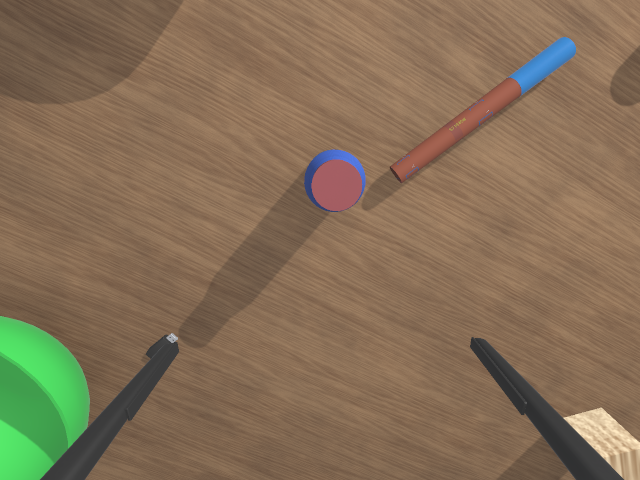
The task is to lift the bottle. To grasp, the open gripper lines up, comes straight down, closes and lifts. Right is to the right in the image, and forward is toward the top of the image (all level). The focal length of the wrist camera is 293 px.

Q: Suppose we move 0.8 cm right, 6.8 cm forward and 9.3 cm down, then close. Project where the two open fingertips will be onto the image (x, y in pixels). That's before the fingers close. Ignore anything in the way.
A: [247, 152] and [426, 148]

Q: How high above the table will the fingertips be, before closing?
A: 5.6 cm

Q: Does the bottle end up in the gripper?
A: No

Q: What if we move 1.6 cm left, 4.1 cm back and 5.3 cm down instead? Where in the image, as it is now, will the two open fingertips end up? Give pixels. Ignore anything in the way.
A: [203, 347] and [388, 344]

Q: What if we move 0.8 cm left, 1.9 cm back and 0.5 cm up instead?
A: [158, 399] and [449, 395]
